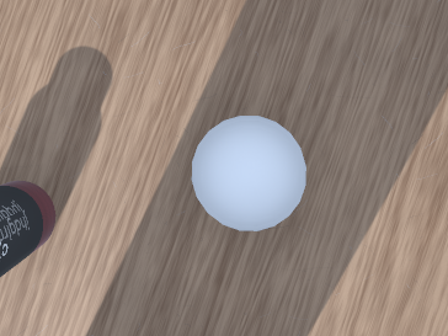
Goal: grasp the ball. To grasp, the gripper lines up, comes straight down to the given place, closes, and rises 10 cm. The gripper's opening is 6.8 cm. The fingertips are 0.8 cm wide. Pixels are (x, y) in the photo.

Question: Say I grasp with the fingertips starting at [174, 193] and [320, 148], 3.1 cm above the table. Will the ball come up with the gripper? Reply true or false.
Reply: true
